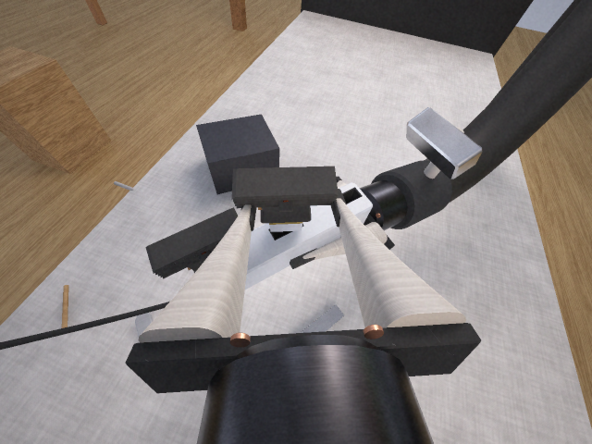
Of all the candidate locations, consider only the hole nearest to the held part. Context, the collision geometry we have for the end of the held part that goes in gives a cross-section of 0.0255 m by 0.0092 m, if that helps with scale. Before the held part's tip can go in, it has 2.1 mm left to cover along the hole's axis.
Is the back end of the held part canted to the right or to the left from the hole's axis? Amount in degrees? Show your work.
Leading end at (285, 226)
50 mm back along its center line: (285, 200)
If it were straight, that would be at (283, 191)
The difference has a component of 1.5 px to the right
At about 1.54 px/mm, that's 1.5 / 1.54 = 1.0 mm
Its back end leans asin(1.0 / 50) = 1° that way, so its leading end points to the left
Answer: right, 1°
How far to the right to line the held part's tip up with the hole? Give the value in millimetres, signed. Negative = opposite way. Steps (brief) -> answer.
Leading end at (285, 226), hole at (286, 227)
Gap along the axis ≈ 2.1 mm
Pushed straight in, it lands at (286, 227)
Its miss has a component of 0.3 px to the left
Scale that way ≈ 1.18 px/mm
Offset = 0.3 / 1.18 = 0.3 mm
Answer: 0.3
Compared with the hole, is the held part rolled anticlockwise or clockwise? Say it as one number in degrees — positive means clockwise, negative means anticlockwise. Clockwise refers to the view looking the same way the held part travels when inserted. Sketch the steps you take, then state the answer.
Across its leading end, its midline runs from (271, 227) to (300, 225)
Matched to the hole, that would run from (273, 233) to (298, 220)
So it's rolled about 26° clockwise
Answer: 26
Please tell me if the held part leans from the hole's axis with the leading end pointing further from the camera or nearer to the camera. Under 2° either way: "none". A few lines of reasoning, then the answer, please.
Leading end at (285, 226)
50 mm back along its center line: (285, 200)
If it were straight, that would be at (283, 191)
The difference has a component of 8.6 px nearer to the camera
At about 1.27 px/mm, that's 8.6 / 1.27 = 6.8 mm
Its back end leans asin(6.8 / 50) = 8° that way, so its leading end points further from the camera
Answer: further
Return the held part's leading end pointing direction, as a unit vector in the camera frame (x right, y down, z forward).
[-0.03, 0.35, 0.94]
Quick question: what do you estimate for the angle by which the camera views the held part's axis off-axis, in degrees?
19°
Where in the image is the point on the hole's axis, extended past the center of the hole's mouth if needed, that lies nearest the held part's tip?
(286, 226)
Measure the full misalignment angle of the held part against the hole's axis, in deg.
8°
